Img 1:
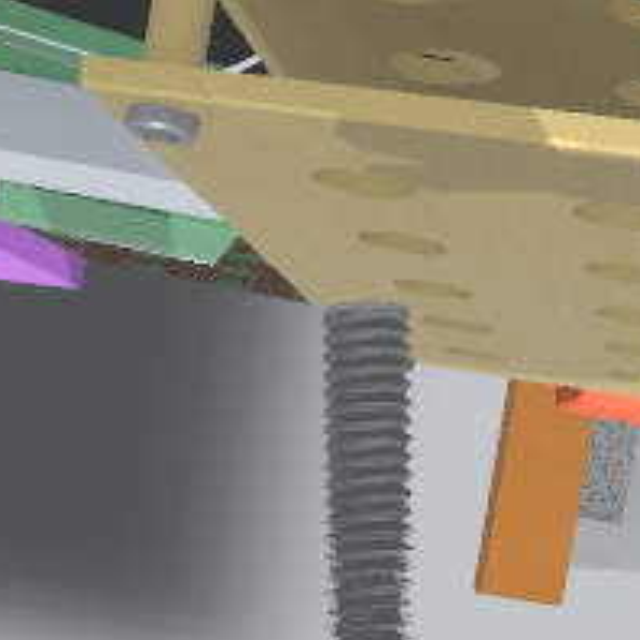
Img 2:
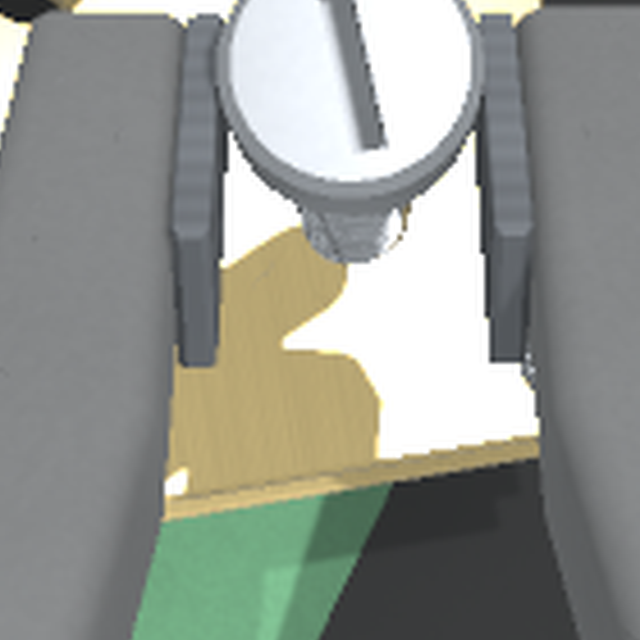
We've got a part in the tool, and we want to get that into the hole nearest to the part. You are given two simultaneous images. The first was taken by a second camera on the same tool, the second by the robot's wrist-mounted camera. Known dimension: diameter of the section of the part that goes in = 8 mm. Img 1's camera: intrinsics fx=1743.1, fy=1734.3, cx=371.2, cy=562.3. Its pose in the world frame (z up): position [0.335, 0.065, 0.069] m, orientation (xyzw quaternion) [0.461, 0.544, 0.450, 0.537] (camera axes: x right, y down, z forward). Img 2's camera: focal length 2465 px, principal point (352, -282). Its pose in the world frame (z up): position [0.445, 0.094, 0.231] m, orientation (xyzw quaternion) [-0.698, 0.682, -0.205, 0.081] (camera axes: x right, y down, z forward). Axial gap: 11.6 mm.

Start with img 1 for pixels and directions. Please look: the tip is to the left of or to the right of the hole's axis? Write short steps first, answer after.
Tip at (366, 310), hole at (363, 183)
Gap along the axis ≈ 11.6 mm
Pushed straight in, it lands at (389, 179)
Its miss has a component of 25.0 px to the right
Scale that way ≈ 11.41 px/mm
Offset = 25.0 / 11.41 = 2.2 mm
Answer: Right
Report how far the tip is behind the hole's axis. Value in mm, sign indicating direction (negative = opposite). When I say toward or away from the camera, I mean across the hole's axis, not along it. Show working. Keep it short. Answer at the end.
Img 1: tip at (366, 310), hole at (363, 183)
Img 2: tip at (351, 215), hole at (354, 206)
Let g be the gap along the axis, d the offset away from img 1's camera, and s the offset to the right in img 1
s ≈ 2.2 mm
In img 1 it looks 10.5 mm out along the axis: 0.97 g + 0.23 d = 10.5
In img 2 it looks -0.6 mm out along the axis: 0.27 g + 0.76 d - 0.59 s = -0.6
Solving: g = 11.6 mm, d = -3.2 mm
Answer: -3.2
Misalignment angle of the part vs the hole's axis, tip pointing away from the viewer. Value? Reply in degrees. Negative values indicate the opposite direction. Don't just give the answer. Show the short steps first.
If it were straight, the part would be seen about 81° from end-on
It's seen about 78° from end-on
Its tail end leans 81 - 78 = 3° toward the viewer, so its tip points away from the viewer
Answer: +3
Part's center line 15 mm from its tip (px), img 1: (368, 481)
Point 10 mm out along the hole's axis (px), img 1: (344, 294)
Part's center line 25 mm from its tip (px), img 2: (351, 156)
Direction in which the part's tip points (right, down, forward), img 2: [0.00, 0.35, 0.94]
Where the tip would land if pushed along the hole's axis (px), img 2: (326, 244)
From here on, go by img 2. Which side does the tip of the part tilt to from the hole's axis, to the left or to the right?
Right
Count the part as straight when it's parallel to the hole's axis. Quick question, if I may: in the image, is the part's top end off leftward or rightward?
It is off 10° leftward.
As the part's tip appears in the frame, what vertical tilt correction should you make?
Tip tilted down
